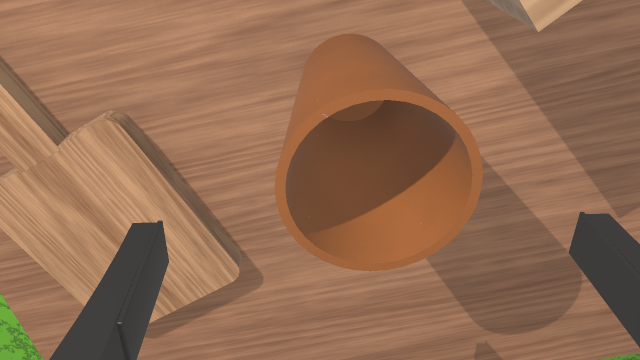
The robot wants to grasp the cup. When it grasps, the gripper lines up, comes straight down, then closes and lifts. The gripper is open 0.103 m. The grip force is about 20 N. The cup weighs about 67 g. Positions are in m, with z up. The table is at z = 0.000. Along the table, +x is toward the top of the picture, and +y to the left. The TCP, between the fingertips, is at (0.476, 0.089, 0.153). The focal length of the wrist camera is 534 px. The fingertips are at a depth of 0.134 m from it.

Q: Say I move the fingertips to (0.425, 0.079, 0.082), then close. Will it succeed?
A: No

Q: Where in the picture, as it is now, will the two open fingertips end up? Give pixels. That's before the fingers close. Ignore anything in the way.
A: (244, 240) and (491, 235)

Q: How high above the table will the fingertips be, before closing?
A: 0.082 m

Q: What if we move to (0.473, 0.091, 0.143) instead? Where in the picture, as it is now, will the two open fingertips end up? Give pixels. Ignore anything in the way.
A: (166, 225) and (546, 218)

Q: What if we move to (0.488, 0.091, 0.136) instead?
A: (163, 164) and (545, 158)

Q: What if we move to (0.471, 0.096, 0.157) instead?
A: (135, 266) and (547, 257)

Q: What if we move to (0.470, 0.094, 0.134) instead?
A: (164, 217) and (520, 210)

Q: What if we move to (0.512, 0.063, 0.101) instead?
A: (272, 39) and (605, 37)

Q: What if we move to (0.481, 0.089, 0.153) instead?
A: (163, 221) and (577, 213)
